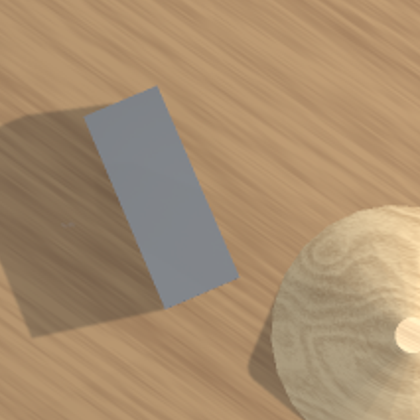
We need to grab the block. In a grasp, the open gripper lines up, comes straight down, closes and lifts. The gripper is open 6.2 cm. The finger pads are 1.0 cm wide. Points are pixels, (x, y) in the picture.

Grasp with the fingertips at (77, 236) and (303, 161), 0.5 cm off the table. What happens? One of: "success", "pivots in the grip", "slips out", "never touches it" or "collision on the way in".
success
